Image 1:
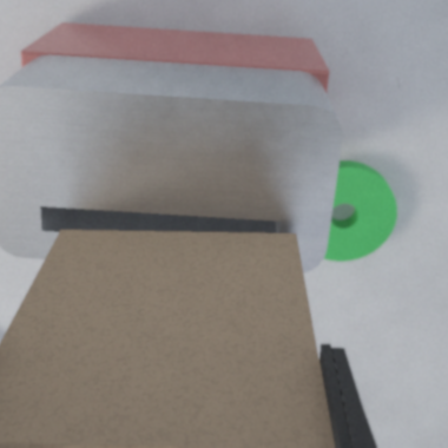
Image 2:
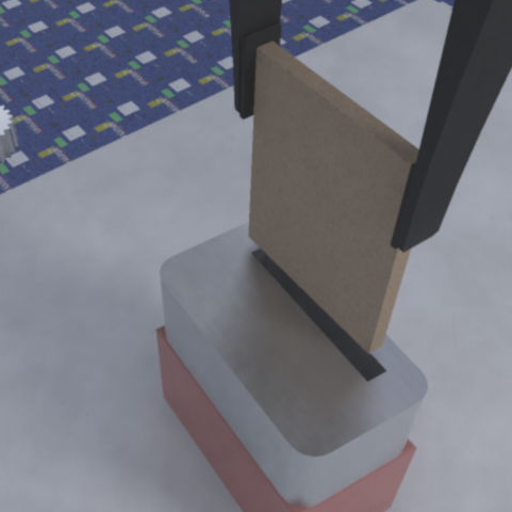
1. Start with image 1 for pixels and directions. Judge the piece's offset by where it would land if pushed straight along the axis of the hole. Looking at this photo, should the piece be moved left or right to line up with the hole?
It should be moved left.
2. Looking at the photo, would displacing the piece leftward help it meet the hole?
Yes
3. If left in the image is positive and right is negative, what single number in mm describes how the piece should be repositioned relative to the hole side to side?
+5.6 mm
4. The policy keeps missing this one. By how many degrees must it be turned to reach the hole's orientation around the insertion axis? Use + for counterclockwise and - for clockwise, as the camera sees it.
-3.0°
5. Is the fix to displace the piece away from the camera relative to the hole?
No
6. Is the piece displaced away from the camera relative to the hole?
Yes
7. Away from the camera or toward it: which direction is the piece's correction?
Toward the camera.
